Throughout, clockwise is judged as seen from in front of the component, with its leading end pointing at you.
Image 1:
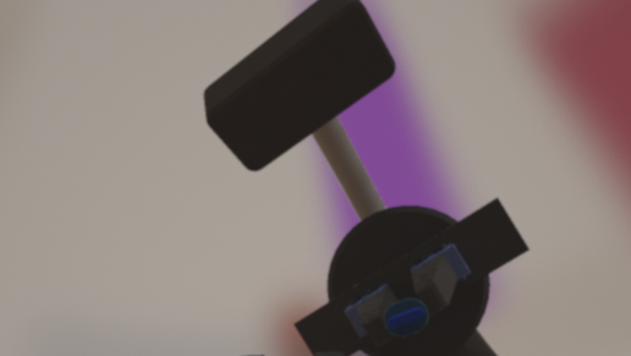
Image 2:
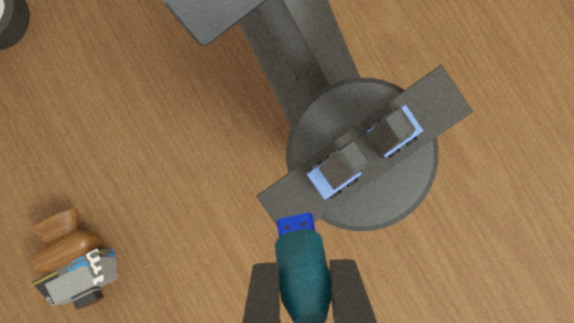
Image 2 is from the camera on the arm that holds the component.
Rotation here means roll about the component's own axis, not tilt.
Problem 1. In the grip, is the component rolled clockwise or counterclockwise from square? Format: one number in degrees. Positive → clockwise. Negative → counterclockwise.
10
